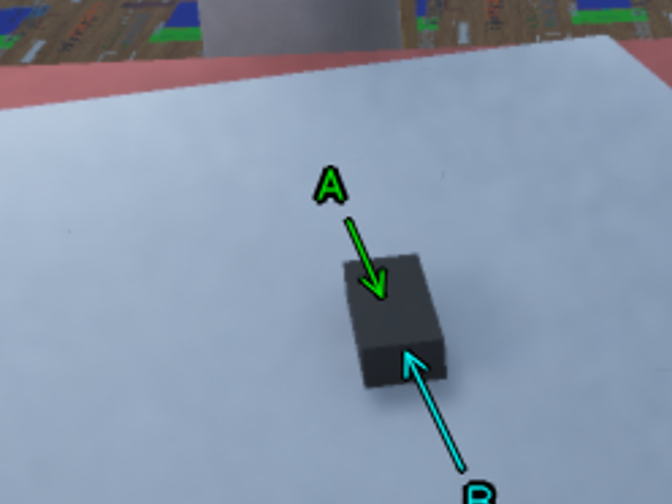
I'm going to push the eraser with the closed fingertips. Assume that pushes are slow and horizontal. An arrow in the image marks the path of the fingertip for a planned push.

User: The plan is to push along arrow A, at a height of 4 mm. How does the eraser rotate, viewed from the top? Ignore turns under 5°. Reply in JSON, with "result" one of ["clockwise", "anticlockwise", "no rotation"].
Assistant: {"result": "no rotation"}

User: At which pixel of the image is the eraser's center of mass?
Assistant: (392, 317)

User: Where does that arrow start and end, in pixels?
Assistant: From (348, 220) to (381, 295)
